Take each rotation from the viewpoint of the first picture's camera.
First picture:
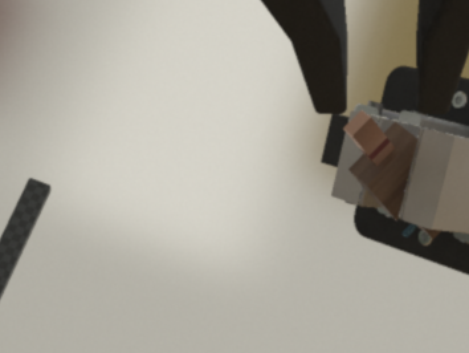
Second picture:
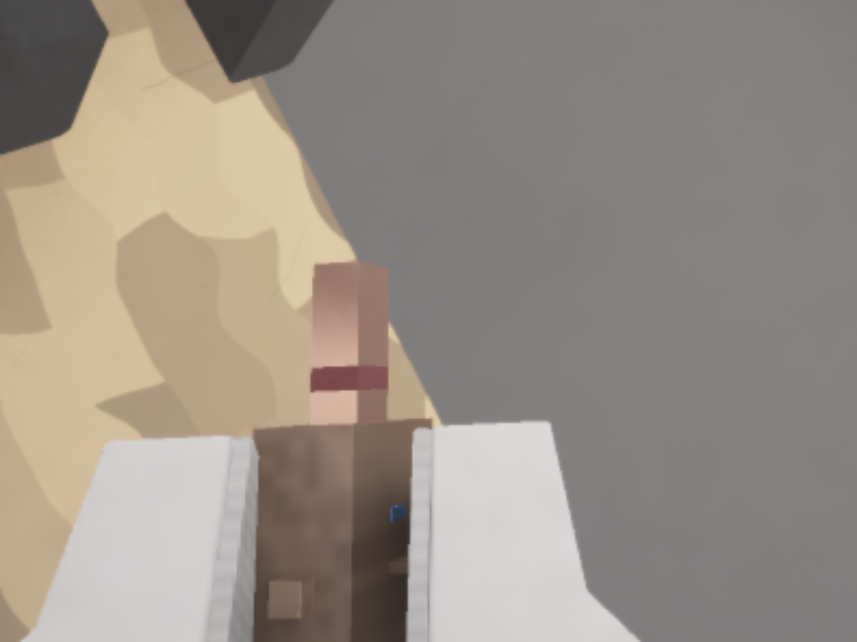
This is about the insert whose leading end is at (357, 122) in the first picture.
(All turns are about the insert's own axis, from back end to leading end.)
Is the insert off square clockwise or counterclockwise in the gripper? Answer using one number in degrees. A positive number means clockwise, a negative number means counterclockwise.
19
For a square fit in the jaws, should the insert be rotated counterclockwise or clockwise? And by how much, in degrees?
Counterclockwise, 19 degrees
